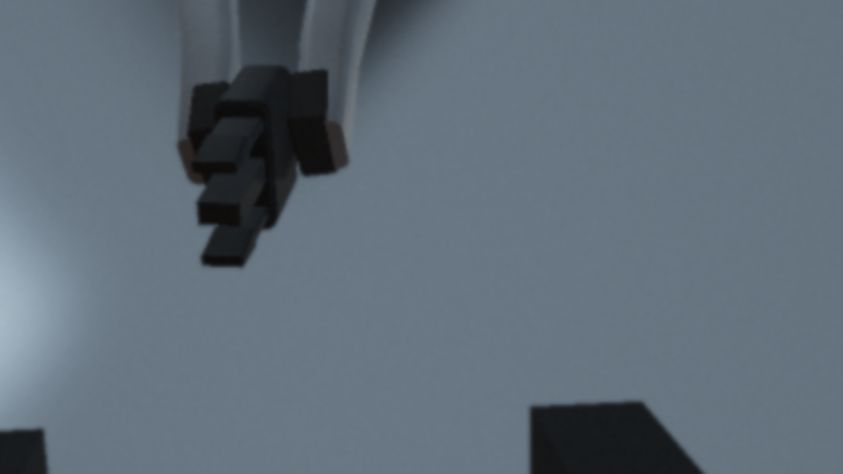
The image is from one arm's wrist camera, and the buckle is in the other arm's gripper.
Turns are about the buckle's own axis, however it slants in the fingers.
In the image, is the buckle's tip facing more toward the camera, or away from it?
Toward
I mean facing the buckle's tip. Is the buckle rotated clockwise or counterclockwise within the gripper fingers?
Clockwise
